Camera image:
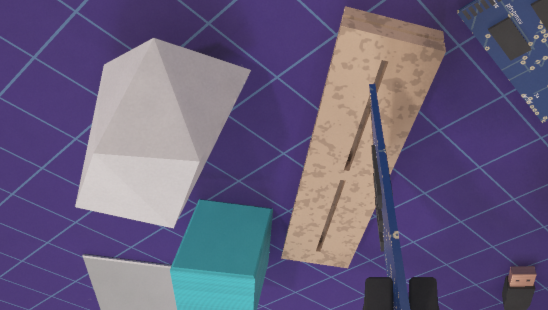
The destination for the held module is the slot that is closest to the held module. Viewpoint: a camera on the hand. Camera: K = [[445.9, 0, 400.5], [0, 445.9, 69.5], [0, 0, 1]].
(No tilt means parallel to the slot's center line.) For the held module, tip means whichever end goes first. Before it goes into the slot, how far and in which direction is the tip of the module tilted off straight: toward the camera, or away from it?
7.6° toward the camera

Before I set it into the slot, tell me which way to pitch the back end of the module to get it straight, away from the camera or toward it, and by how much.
Toward the camera by 7.6°

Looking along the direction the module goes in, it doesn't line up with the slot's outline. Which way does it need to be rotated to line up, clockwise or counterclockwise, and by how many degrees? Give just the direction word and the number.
clockwise 16.8

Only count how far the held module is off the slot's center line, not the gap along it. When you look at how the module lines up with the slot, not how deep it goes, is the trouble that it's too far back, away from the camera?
No

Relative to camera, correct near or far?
Far

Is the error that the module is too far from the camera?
No

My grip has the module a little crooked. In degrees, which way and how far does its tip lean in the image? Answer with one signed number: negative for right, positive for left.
9.7°

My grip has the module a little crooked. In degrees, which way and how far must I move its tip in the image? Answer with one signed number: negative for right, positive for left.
-9.7°

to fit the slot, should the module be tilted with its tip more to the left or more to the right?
right

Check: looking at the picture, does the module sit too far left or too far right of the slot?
Too far right

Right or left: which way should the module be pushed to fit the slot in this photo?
It should be pushed to the left.
